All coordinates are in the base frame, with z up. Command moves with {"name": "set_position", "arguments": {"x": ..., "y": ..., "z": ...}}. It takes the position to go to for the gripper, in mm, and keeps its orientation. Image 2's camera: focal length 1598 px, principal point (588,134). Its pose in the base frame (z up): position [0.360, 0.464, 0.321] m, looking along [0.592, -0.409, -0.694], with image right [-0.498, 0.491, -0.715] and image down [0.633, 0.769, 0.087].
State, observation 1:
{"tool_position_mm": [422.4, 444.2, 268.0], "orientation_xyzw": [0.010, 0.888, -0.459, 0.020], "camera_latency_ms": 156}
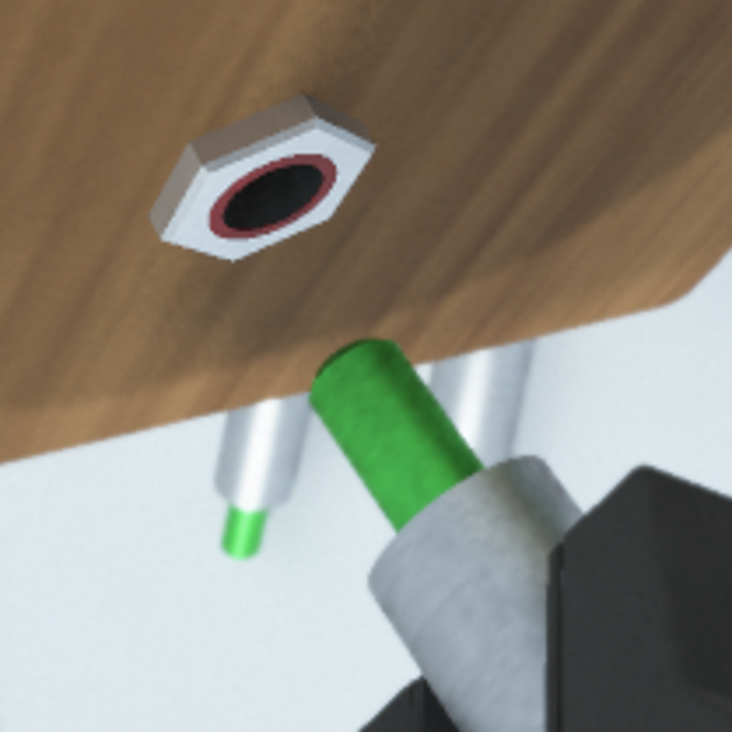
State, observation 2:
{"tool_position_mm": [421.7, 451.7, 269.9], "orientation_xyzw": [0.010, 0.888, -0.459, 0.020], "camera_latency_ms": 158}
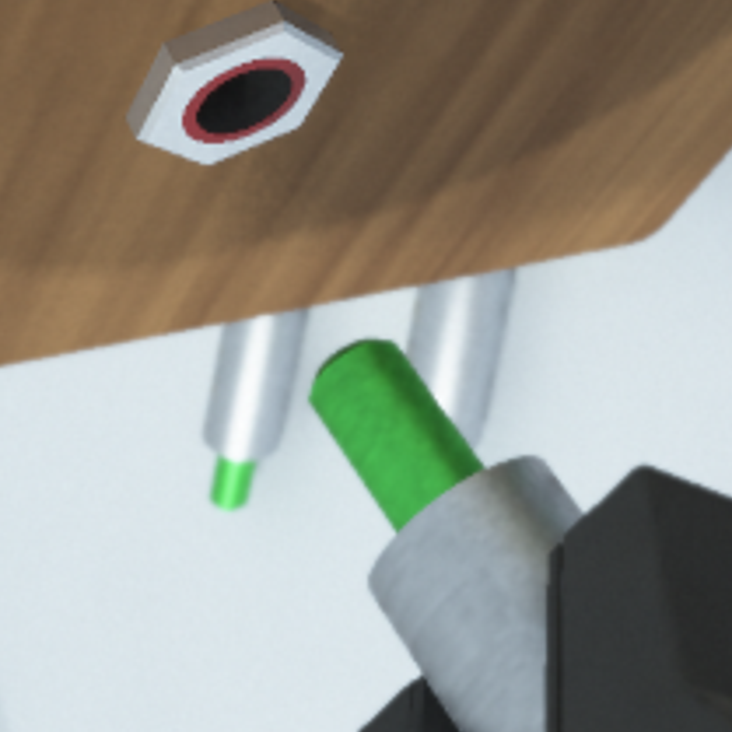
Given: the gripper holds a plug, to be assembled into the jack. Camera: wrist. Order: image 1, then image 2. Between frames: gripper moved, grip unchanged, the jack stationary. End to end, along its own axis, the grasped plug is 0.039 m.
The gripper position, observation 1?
[422.4, 444.2, 268.0]
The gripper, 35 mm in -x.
{"name": "set_position", "arguments": {"x": 386.7, "y": 451.7, "z": 269.9}}
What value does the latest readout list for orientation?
[0.010, 0.888, -0.459, 0.020]
